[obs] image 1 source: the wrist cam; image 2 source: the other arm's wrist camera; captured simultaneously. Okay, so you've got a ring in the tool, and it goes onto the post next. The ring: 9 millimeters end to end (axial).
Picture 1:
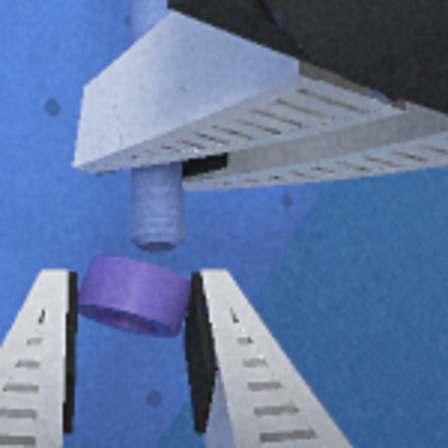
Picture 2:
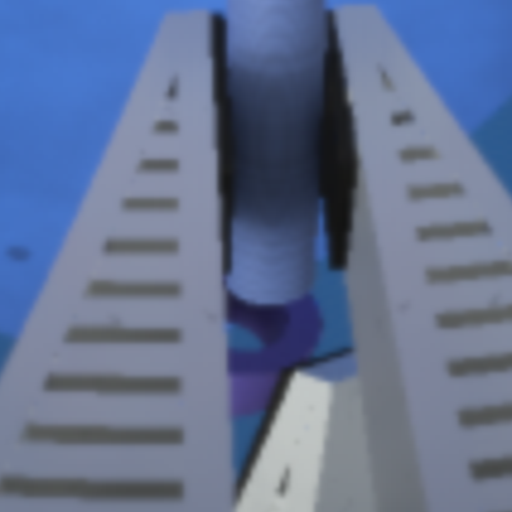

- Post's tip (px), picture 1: (158, 247)
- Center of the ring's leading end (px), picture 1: (141, 273)
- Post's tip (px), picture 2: (270, 286)
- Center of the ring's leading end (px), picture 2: (240, 314)
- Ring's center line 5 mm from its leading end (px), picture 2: (229, 338)
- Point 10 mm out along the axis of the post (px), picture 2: (268, 348)
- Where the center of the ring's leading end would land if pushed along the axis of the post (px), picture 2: (241, 282)
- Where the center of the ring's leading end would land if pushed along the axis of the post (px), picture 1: (141, 245)
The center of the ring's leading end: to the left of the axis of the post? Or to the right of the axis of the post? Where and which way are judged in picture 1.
Left
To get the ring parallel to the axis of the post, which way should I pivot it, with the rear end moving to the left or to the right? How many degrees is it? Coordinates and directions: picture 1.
Right, 16 deg
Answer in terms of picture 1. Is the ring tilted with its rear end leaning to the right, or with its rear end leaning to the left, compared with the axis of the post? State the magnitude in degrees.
Left, 16 deg
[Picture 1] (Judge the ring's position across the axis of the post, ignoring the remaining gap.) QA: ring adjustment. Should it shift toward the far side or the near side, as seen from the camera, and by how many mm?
Far side, 1 mm
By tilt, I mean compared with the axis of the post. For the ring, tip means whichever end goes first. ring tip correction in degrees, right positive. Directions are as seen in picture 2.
-13
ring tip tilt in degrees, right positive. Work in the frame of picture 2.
13
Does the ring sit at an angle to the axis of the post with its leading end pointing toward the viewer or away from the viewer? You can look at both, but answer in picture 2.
Toward
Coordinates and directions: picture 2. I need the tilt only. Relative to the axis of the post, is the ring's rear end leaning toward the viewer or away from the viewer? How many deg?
Away, 10 deg
